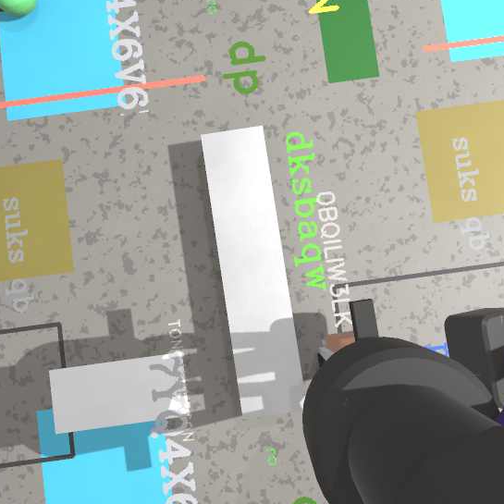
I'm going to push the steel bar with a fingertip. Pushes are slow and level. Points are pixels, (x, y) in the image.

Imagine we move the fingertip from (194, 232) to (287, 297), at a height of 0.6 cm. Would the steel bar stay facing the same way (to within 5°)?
Yes.
